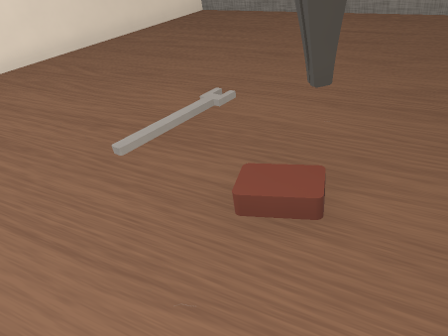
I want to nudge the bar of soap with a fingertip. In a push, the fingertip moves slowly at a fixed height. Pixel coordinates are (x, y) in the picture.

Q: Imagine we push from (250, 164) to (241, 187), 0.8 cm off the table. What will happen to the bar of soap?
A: It slides, and turns counterclockwise by about 25° (seen from above).
